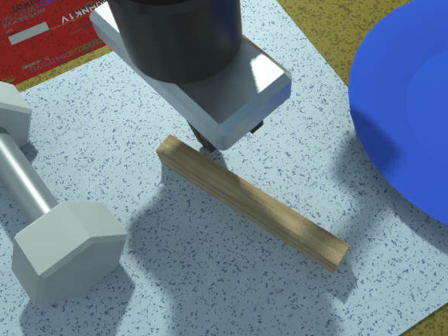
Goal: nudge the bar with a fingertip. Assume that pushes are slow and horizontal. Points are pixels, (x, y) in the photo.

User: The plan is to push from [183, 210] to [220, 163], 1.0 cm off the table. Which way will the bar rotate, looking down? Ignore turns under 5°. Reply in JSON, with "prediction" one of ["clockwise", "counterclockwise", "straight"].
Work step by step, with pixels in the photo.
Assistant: In the photo, it goes mostly up.
The center of mass is at [248, 201].
The push's line passes left of the center of mass.
Pushing up, left of the center of mass, turns it clockwise.
Answer: {"prediction": "clockwise"}
